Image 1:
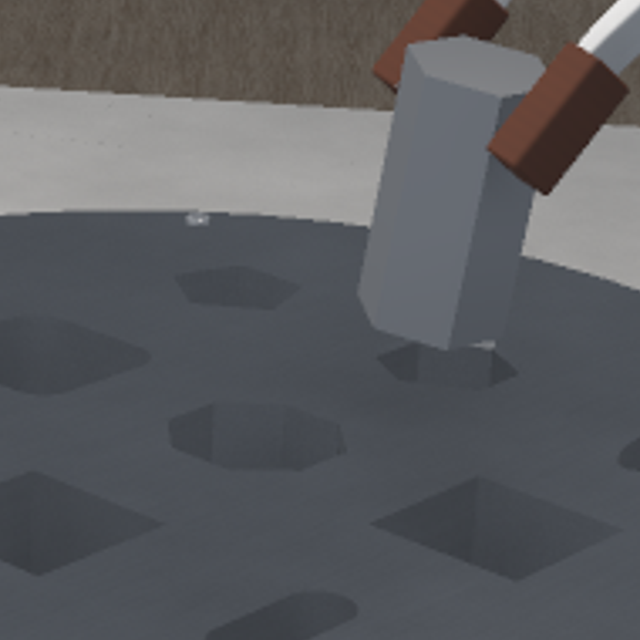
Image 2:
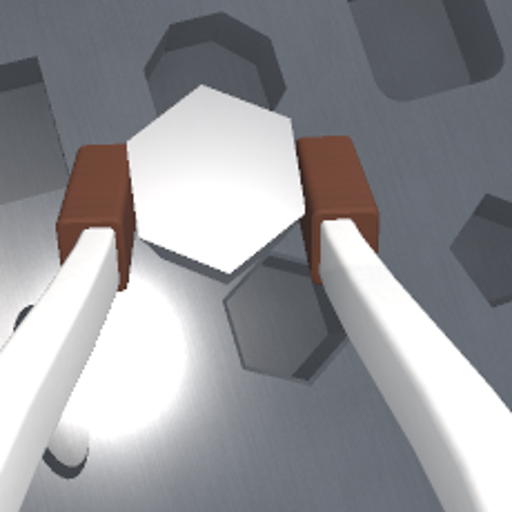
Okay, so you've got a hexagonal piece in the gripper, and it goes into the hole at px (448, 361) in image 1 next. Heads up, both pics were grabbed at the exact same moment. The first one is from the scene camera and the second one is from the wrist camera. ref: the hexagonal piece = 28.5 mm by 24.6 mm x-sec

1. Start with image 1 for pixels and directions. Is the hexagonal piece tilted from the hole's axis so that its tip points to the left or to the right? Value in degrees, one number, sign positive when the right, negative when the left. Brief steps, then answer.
Tip at [429, 315]
50 mm back along its center line: [482, 65]
If it were straight, that would be at [451, 54]
The difference has a component of 31.7 px to the right
At about 5.59 px/mm, that's 31.7 / 5.59 = 5.7 mm
Its back end leans asin(5.7 / 50) = 7° that way, so its tip points to the left
Answer: -7
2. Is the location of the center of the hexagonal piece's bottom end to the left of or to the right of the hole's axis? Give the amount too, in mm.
4.3 mm left
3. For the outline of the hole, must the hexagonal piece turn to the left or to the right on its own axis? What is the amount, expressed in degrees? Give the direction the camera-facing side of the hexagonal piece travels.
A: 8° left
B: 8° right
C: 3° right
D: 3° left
B
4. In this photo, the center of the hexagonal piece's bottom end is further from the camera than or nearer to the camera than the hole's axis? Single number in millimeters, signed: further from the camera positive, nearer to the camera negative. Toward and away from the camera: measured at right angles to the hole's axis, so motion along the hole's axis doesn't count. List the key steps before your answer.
Image 1: tip at [429, 315], hole at [448, 361]
Image 2: tip at [216, 215], hole at [289, 317]
Let g be the gap along the axis, d the offset away from image 1's camera, and s the offset to the right in image 1
s ≈ -4.3 mm
In image 1 it looks 8.1 mm out along the axis: 0.94 g + 0.35 d = 8.1
In image 2 it looks -22.6 mm across the axis (down is positive): 0.73 d + 0.68 s = -22.6
Solving: g = 18.7 mm, d = -27.0 mm
Answer: -27.0
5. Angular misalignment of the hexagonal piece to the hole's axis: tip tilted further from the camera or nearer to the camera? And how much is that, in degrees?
5° further
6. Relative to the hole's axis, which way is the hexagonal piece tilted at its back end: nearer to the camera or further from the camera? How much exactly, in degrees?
5° nearer
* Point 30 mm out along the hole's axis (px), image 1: [461, 214]
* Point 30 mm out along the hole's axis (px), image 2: [323, 311]
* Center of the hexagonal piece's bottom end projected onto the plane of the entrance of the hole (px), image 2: [205, 227]
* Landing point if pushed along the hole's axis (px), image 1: [421, 410]
